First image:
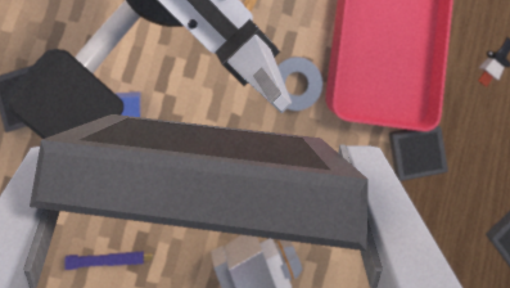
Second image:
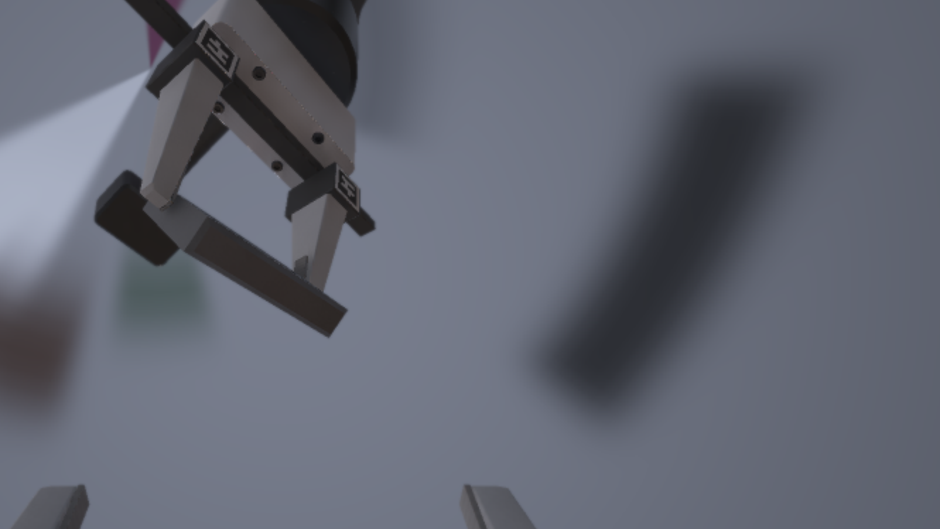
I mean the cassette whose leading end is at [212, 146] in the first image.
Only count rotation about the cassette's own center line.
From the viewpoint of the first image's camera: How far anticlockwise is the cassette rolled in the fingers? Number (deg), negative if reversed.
-5.8
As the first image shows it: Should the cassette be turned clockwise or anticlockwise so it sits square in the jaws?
Anticlockwise
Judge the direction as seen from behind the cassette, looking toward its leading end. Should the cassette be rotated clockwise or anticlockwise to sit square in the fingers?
Anticlockwise
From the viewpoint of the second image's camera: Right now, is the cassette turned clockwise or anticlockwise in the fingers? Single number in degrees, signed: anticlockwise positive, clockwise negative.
5.8
